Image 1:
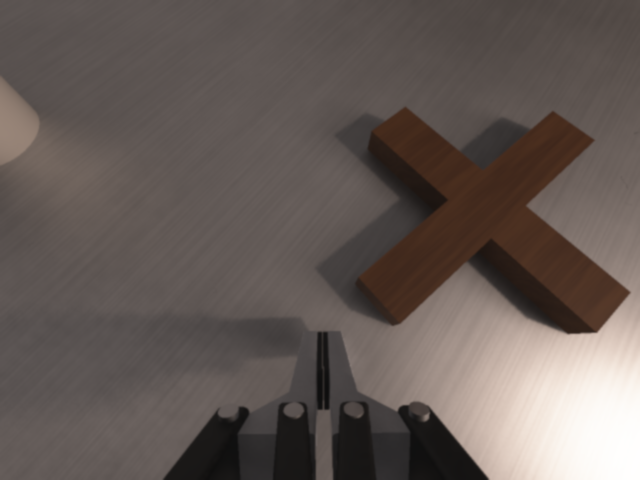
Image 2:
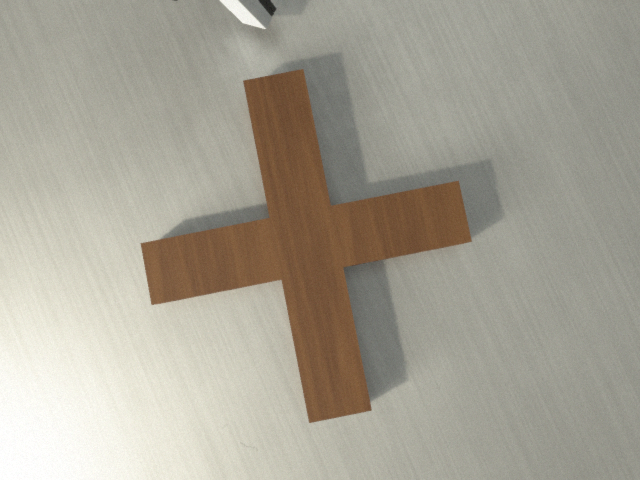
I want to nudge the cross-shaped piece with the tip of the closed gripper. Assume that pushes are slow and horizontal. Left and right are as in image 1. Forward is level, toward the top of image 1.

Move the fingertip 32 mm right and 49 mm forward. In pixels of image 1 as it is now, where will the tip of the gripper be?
(394, 230)

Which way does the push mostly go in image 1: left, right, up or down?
up

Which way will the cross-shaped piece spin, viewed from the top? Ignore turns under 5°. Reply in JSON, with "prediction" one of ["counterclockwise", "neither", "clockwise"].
{"prediction": "clockwise"}

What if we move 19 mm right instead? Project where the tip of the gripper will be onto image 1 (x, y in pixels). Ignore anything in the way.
(371, 347)

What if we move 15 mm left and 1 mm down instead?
(283, 346)
